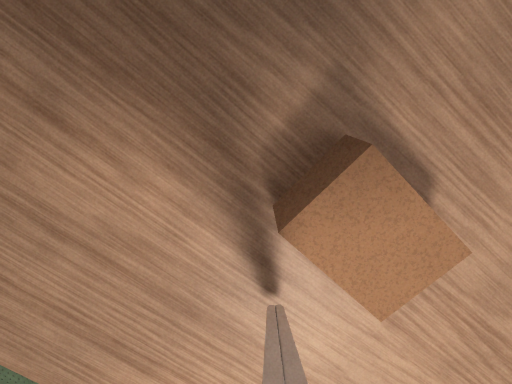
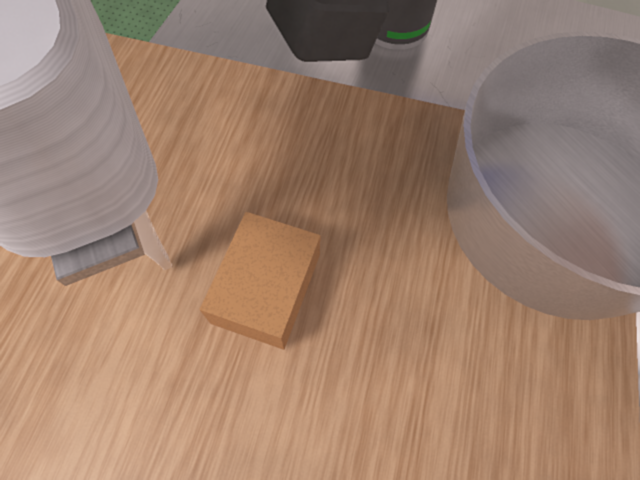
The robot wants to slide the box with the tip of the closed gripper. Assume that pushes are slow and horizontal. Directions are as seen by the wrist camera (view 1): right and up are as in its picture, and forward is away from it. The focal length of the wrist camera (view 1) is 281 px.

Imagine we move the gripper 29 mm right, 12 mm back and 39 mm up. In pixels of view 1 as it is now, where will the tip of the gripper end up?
(339, 233)

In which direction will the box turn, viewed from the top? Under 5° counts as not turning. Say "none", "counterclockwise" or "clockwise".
none

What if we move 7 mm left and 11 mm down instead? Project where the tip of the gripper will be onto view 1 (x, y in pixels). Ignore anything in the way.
(261, 330)
